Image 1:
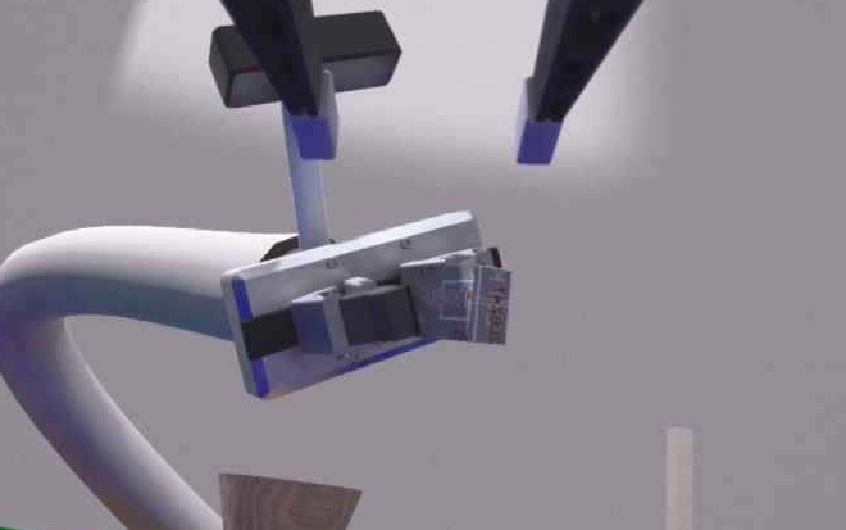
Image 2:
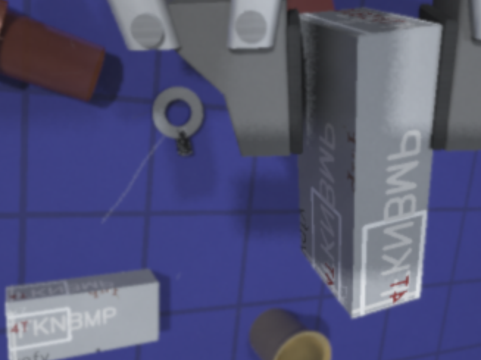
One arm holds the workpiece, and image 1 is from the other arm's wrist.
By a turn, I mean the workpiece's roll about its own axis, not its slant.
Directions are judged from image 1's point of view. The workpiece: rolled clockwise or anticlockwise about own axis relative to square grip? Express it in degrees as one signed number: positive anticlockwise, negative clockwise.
-22
